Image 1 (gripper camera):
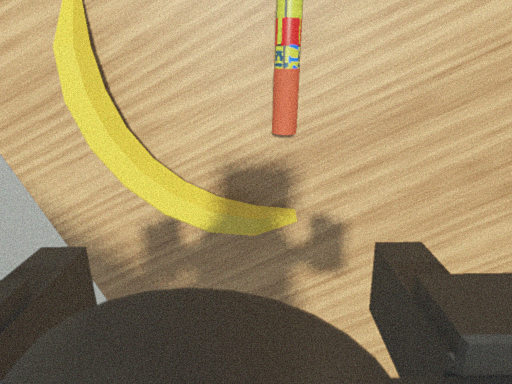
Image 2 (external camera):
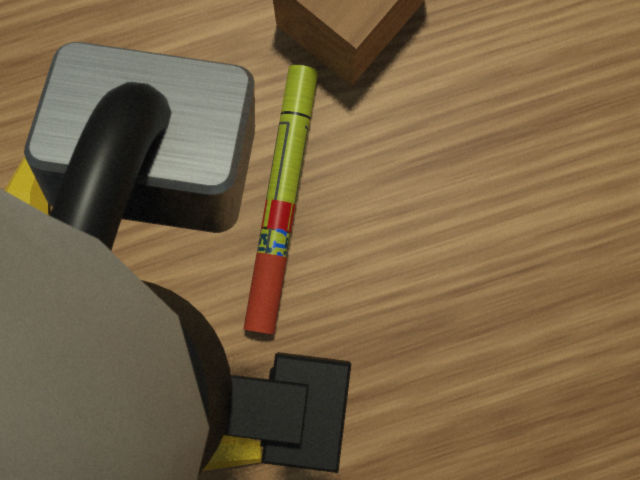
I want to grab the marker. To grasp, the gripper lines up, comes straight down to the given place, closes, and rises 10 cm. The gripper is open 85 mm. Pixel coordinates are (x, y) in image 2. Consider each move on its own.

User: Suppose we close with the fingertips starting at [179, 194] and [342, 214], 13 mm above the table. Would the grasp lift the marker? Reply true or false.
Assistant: false

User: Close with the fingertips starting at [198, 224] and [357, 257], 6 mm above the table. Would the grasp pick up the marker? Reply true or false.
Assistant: true

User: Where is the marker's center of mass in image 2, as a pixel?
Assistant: [281, 199]

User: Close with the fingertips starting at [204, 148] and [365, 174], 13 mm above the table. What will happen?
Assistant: It slips out of the fingers as they lift.

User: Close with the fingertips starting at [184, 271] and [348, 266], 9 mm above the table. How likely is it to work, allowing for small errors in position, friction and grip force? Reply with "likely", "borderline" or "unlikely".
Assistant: borderline
